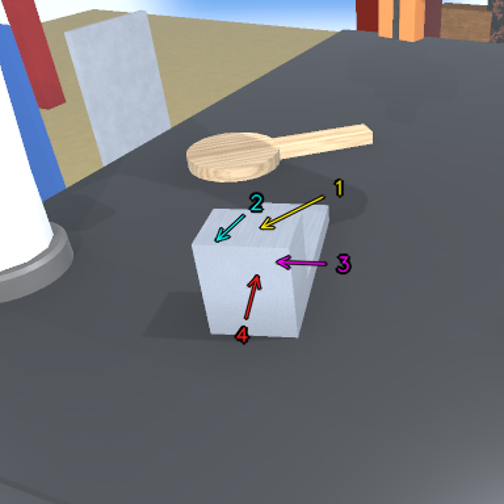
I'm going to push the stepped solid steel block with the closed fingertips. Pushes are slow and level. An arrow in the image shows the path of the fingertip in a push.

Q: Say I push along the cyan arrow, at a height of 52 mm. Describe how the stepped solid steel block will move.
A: It slides, and turns counterclockwise by about 10° (seen from above).
